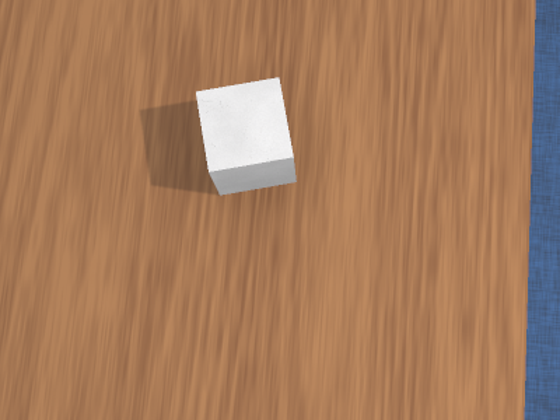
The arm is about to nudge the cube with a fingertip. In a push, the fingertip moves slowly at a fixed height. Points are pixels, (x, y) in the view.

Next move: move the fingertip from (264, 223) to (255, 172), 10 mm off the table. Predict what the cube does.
It slides along with almost no turn.
